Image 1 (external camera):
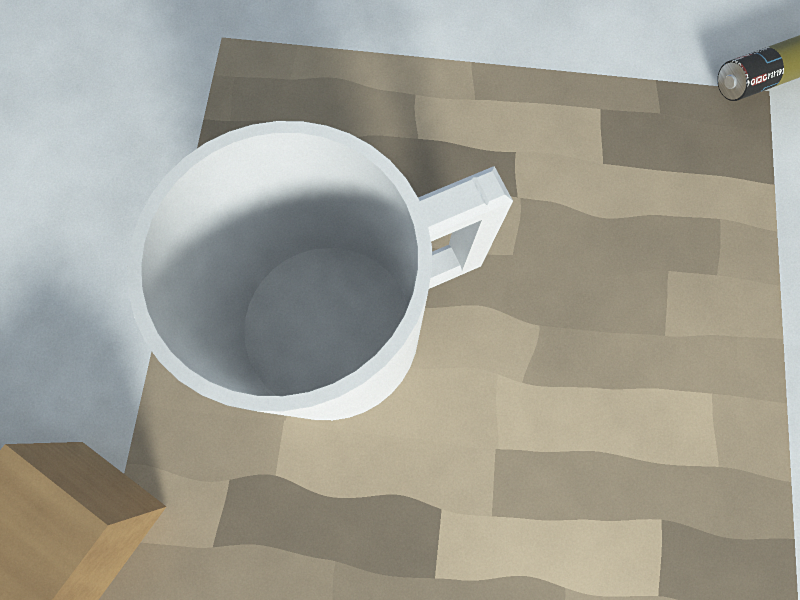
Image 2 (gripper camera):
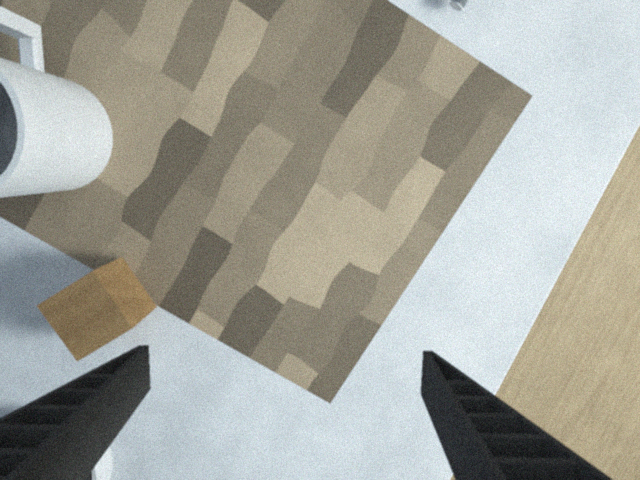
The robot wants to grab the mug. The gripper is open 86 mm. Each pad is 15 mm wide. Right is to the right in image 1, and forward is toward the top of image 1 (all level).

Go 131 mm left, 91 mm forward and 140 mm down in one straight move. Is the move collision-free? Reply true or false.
true
